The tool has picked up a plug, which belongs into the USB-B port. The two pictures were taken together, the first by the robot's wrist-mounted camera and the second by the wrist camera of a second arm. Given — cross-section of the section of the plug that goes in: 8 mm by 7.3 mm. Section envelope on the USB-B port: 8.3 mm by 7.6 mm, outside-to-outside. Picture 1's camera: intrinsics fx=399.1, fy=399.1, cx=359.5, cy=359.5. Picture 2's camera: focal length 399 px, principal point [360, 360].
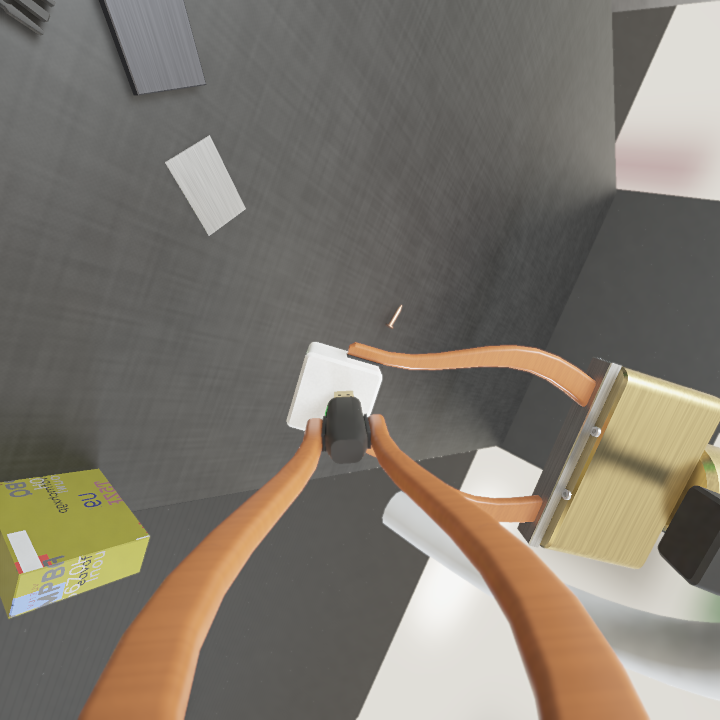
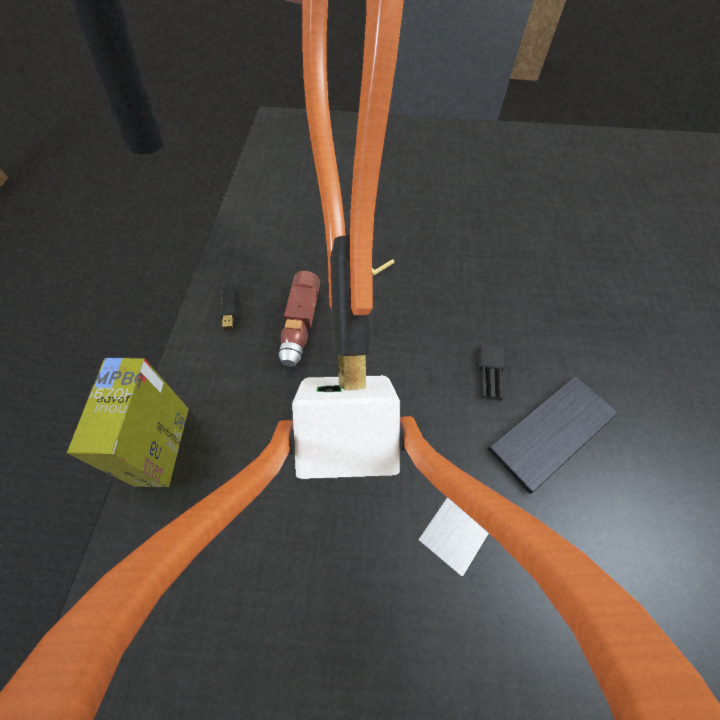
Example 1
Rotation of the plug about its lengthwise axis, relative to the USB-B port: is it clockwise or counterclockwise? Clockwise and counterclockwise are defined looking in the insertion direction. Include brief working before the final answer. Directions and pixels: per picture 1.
Across its tip, its midline runs from [334, 399] to [353, 398]
Matched to the USB-B port, that would run from [334, 396] to [353, 401]
So it's rolled about 20° counterclockwise
=> Counterclockwise
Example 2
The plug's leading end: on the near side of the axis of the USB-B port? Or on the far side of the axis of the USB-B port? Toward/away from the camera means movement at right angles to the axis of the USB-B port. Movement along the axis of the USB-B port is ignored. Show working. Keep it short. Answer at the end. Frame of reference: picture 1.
Picture 1: tip at [343, 399], USB-B port at [335, 414]
Picture 2: tip at [351, 387], USB-B port at [329, 388]
Let g be the gap along the axis, d the offset away from picture 1's camera, and s the offset to the right in picture 1
s ≈ 3.6 mm
In picture 1 it looks -6.4 mm out along the axis: 0.35 g + 0.94 d - 0.03 s = -6.4
In picture 2 it looks 0.2 mm out along the axis: 0.97 g - 0.07 d - 0.25 s = 0.2
Solving: g = 0.6 mm, d = -6.9 mm
=> Near side
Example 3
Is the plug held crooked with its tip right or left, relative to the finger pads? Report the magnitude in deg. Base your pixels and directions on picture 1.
0 degrees
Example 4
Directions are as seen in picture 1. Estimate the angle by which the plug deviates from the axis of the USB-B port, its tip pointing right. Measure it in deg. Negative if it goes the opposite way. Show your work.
Tip at [343, 399]
30 mm back along its center line: [345, 426]
If it were straight, that would be at [345, 426]
The difference has a component of 0.2 px right
At about 2.9 px/mm, that's 0.2 / 2.9 = 0.1 mm
Its rear end leans asin(0.1 / 30) = 0° that way
=> 0
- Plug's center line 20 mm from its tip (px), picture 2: [350, 329]
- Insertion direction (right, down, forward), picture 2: [0.02, 0.98, 0.19]
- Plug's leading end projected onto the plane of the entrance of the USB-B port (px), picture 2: [351, 389]
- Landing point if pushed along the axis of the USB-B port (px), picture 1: [343, 398]
